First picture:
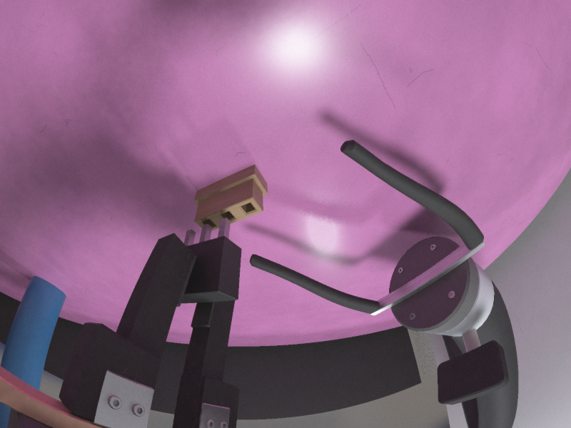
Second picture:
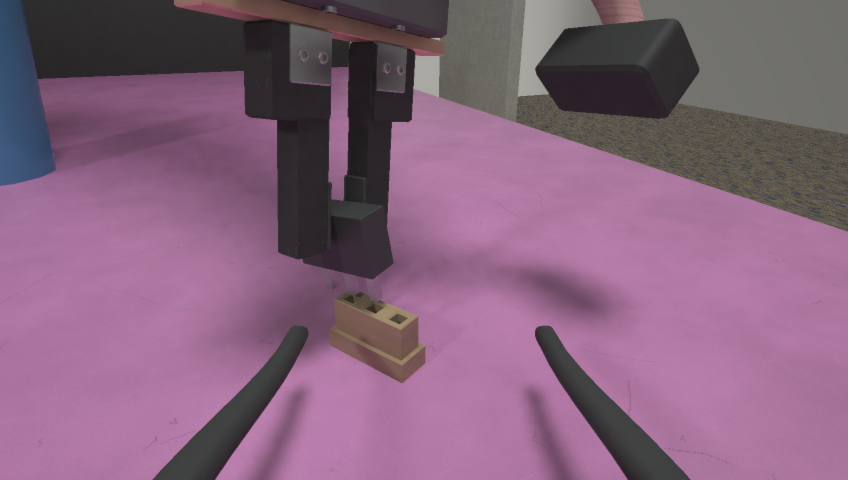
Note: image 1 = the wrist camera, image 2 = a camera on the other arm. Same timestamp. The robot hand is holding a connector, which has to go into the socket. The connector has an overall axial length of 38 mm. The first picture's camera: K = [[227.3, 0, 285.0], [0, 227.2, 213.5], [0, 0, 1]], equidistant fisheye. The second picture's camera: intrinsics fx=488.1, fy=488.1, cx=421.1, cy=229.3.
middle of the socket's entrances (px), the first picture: (227,217)
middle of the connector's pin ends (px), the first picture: (207,226)
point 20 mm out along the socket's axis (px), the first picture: (224,250)
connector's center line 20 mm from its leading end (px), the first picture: (201,262)
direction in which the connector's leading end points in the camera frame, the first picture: [-0.02, -0.81, 0.59]
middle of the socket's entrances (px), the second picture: (374,306)
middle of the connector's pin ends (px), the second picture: (354,292)
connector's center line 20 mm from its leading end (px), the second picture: (344,249)
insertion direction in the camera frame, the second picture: [0.00, 0.91, 0.41]
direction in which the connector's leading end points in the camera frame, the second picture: [0.14, 0.90, 0.40]
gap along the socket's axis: 2 mm
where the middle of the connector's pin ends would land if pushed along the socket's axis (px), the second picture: (354,296)
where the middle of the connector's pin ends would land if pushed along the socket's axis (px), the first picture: (207,223)
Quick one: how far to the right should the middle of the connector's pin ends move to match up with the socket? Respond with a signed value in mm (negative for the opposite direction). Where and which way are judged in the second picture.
8
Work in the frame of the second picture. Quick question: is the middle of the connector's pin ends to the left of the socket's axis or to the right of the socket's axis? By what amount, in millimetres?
8 mm left
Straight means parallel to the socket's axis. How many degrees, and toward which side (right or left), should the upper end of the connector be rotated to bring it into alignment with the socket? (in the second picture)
8.2° to the right
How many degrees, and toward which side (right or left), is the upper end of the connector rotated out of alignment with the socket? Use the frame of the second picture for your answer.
8.2° to the left
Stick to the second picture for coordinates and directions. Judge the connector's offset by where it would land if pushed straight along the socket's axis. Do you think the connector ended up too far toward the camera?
No
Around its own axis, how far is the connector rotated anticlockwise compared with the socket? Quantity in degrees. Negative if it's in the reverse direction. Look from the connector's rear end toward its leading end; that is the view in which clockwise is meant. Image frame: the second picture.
2.3
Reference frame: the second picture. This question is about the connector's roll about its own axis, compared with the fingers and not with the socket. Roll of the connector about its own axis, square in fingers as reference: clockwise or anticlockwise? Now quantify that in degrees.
0.4° anticlockwise
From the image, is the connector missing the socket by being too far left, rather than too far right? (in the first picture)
Yes
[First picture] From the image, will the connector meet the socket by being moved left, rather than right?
No
